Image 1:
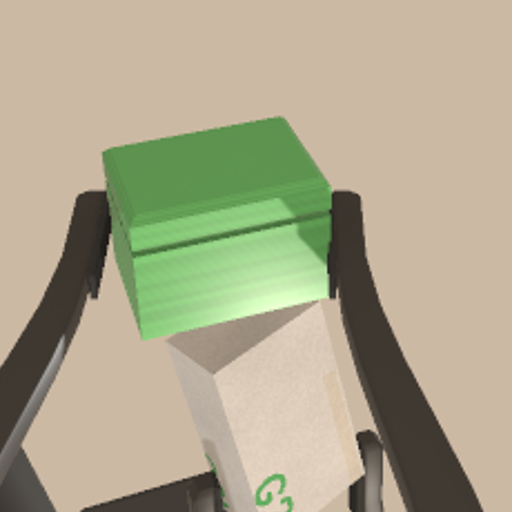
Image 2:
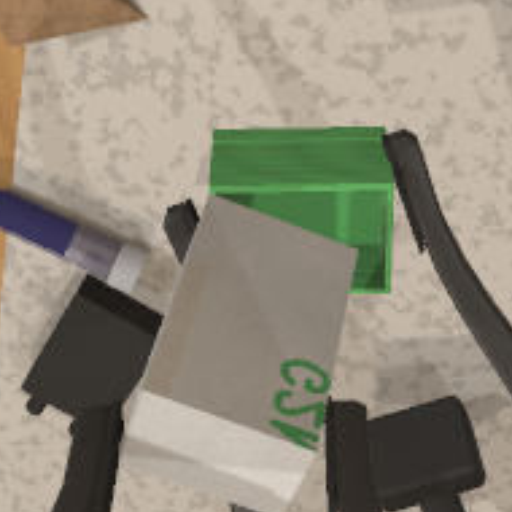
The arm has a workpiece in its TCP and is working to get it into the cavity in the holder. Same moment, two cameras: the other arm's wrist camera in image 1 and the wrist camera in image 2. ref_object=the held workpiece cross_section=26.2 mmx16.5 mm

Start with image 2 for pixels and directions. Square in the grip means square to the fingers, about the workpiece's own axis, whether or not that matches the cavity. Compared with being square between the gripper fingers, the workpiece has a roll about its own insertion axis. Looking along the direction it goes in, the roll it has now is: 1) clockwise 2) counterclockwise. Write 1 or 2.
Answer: 1

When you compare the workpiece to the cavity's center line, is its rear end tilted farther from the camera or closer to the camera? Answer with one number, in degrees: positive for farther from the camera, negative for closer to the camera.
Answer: 7

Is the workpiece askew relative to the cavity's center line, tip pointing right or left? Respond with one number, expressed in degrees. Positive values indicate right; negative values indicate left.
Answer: 10

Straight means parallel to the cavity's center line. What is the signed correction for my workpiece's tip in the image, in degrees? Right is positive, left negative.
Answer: -10°

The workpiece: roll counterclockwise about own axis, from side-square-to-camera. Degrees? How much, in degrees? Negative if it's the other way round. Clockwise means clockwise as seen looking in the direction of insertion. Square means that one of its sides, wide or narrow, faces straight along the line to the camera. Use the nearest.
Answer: -6

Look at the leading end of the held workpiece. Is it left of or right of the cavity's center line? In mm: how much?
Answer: 6 mm left

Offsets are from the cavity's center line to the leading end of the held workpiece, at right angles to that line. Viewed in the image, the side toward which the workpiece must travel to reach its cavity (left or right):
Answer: Right

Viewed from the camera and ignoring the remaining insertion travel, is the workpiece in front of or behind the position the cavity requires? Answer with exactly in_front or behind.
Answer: in_front

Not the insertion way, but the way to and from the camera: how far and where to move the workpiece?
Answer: 8 mm farther from the camera

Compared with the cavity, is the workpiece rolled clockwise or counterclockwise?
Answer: Clockwise

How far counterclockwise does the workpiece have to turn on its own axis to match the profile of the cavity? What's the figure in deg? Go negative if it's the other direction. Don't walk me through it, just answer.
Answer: 21
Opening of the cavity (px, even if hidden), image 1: [220, 278]
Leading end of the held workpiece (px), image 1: [242, 320]
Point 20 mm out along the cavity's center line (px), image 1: [225, 362]
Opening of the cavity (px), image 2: [302, 242]
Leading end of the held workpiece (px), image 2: [268, 257]
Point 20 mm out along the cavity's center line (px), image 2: [304, 302]
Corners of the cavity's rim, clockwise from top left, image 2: [215, 193], [387, 190], [384, 289], [221, 292]
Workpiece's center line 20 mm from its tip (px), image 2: [247, 335]
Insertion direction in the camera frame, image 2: [-0.03, -0.58, 0.81]
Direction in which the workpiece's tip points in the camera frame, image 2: [0.15, -0.67, 0.72]
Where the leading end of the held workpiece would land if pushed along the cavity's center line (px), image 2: [269, 204]
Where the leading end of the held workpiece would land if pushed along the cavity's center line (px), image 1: [238, 246]

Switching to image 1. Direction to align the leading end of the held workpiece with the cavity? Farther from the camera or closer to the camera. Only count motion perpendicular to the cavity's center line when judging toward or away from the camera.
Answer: Closer

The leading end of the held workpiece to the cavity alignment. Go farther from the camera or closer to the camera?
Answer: Closer

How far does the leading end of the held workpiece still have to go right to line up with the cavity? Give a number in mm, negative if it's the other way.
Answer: -4

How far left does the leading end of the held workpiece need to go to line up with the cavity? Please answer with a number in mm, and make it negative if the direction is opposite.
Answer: 4
